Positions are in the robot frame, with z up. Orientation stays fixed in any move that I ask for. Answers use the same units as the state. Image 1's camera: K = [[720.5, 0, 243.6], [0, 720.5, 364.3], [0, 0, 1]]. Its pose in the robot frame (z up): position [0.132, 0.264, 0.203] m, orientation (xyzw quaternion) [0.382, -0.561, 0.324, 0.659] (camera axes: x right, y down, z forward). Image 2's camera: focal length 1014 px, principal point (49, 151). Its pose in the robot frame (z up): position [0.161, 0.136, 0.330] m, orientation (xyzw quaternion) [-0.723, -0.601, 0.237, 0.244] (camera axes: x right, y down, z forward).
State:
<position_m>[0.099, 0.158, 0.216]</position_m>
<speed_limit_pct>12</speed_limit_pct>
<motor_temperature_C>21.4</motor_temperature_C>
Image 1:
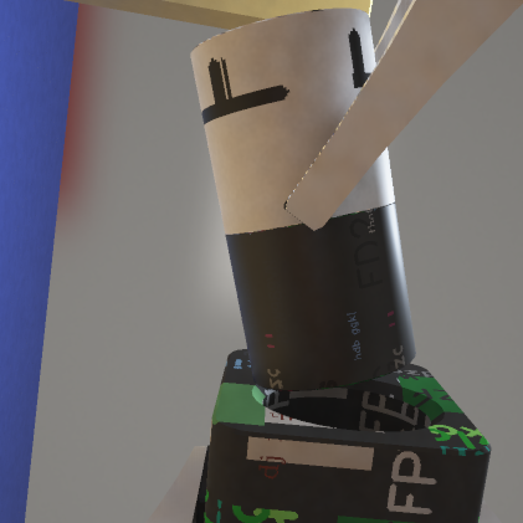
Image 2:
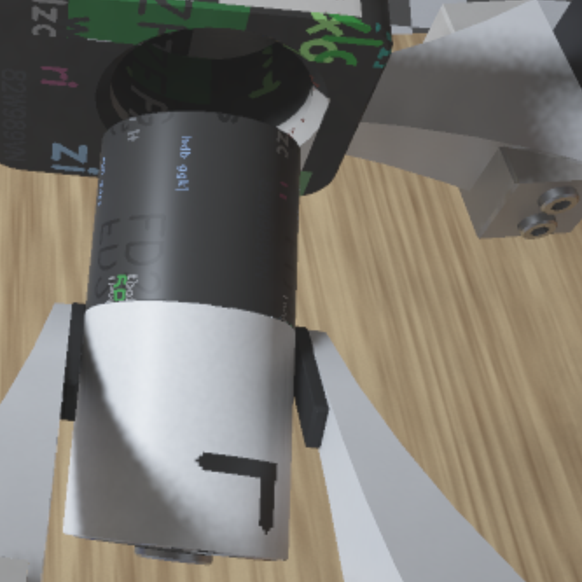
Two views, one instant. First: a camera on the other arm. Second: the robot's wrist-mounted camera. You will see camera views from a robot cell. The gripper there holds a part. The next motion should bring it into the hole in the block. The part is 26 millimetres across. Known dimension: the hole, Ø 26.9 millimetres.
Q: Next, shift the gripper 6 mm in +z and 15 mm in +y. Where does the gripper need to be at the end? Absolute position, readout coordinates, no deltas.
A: [0.099, 0.173, 0.222]

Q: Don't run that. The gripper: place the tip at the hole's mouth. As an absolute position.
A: [0.095, 0.160, 0.219]
